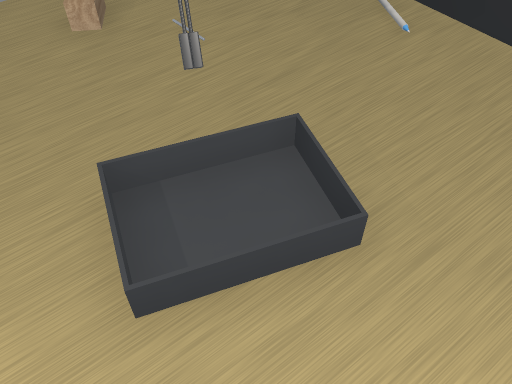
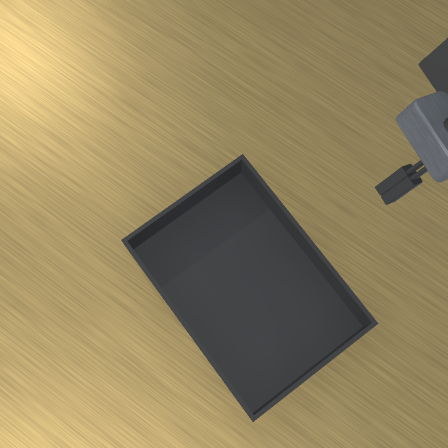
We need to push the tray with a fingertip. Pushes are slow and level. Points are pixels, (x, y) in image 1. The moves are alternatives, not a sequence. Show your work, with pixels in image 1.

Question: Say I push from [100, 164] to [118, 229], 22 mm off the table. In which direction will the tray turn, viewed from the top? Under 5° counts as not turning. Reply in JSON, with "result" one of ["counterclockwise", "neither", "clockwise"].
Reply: Center of mass: [227, 209]
Looking along the push, its line passes 94 mm right of the center of mass.
Pushing on the right turns it counterclockwise.
Answer: {"result": "counterclockwise"}

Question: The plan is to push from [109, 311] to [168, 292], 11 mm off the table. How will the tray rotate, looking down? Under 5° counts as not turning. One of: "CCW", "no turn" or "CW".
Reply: Center of mass: [227, 209]
Looking along the push, its line passes 62 mm right of the center of mass.
Pushing on the right turns it counterclockwise.
Answer: CCW

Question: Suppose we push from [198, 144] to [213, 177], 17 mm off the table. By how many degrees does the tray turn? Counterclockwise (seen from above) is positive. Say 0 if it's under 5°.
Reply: Center of mass: [227, 209]
Looking along the push, its line passes 1 mm right of the center of mass.
That leaves almost no lever to turn it.
Answer: 0

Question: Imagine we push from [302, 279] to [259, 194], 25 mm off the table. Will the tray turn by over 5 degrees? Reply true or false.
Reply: Center of mass: [227, 209]
Looking along the push, its line passes 29 mm right of the center of mass.
Pushing on the right turns it counterclockwise.
Answer: true
